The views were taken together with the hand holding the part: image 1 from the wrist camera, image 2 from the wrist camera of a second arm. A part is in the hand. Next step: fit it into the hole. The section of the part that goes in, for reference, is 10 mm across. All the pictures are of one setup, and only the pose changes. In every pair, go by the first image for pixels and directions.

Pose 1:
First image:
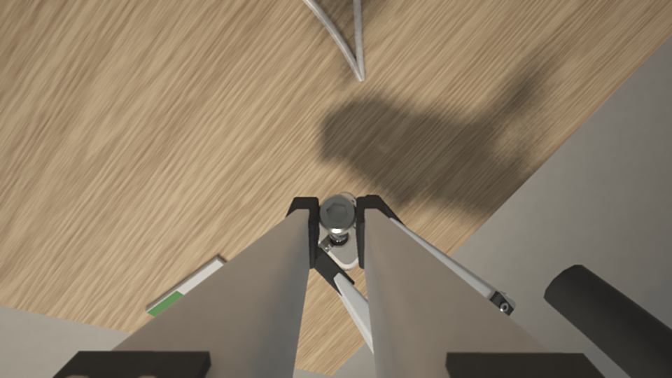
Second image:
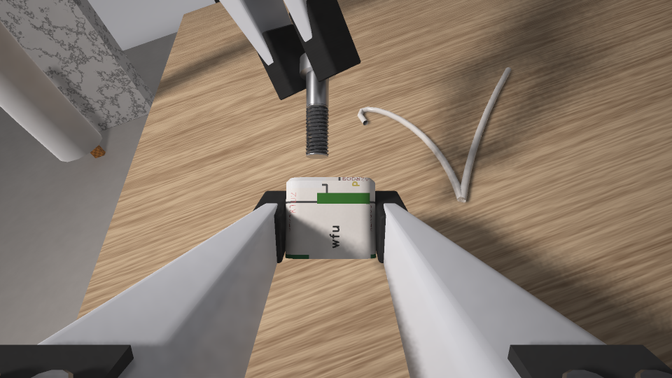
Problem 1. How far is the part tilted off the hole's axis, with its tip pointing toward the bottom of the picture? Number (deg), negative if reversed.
0

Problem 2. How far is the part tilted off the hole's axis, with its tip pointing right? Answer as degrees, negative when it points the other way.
0

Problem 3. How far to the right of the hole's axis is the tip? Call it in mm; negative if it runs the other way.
0.0
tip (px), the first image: (338, 232)
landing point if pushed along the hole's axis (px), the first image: (338, 235)
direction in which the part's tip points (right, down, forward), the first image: [0.02, 0.30, 0.95]

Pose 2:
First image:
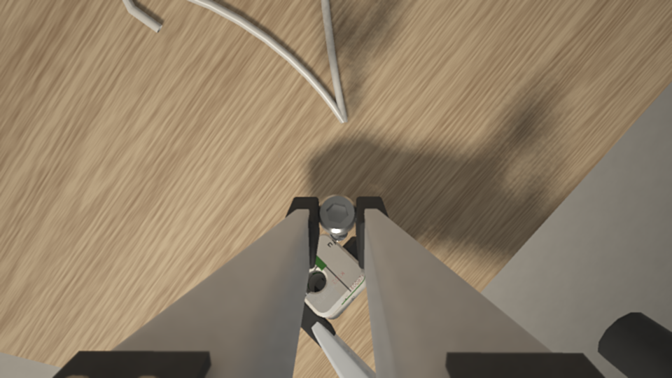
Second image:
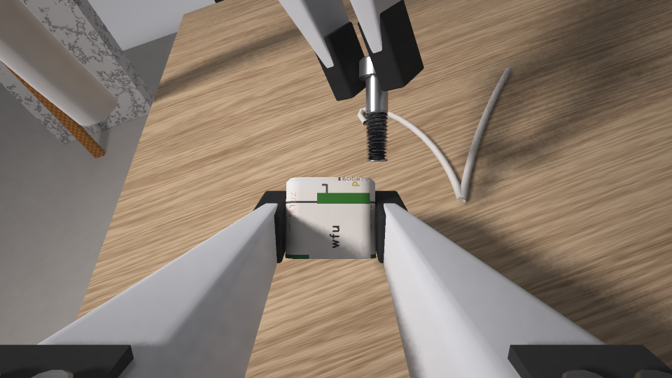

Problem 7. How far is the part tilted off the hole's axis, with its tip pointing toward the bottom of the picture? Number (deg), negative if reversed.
-7

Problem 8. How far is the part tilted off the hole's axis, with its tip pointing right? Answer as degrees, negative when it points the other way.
-7

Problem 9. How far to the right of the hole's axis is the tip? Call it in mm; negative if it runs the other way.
13.8
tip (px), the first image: (338, 232)
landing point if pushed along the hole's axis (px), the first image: (341, 237)
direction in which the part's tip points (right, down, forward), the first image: [0.02, 0.30, 0.95]

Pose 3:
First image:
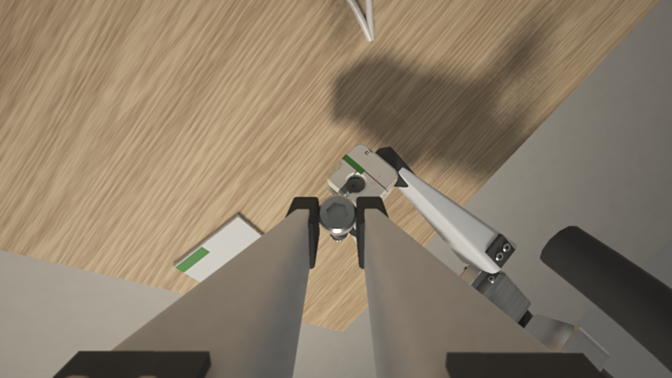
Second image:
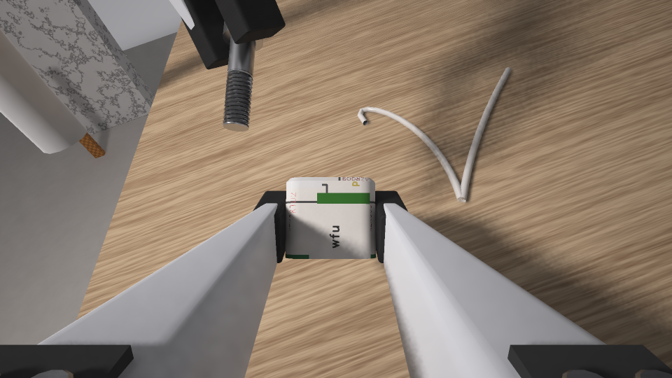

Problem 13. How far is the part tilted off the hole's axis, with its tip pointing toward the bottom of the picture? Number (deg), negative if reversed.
3

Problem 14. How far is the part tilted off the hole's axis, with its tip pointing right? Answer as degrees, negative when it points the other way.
0

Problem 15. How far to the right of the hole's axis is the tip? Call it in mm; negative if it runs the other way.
-10.4
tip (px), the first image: (338, 232)
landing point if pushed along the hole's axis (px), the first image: (338, 236)
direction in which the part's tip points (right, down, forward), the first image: [0.02, 0.30, 0.95]

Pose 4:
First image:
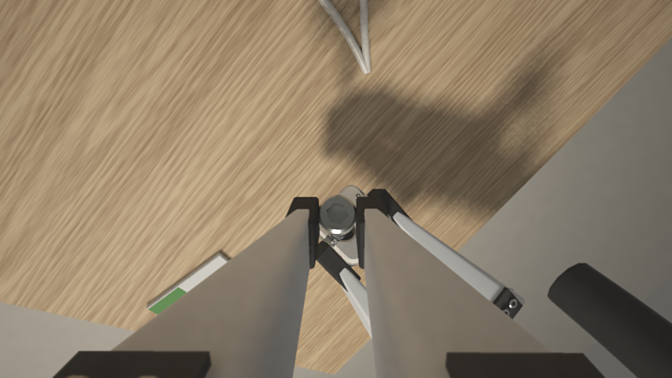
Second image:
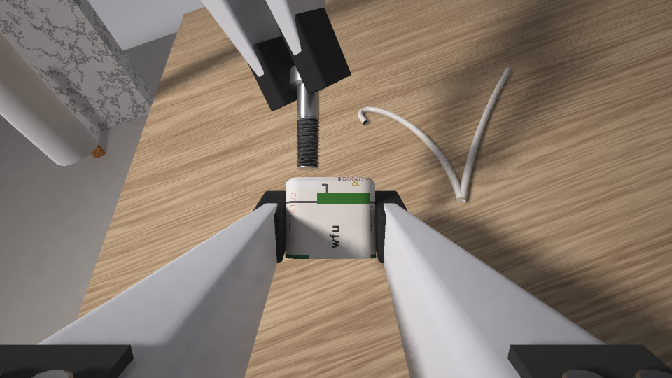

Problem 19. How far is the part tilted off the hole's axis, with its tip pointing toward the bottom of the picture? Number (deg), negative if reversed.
-1

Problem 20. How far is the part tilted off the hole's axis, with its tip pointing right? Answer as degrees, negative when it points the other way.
-1

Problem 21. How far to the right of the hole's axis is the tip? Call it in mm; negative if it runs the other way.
-3.9
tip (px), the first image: (337, 230)
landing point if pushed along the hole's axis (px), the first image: (337, 232)
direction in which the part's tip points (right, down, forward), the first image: [0.00, 0.28, 0.96]
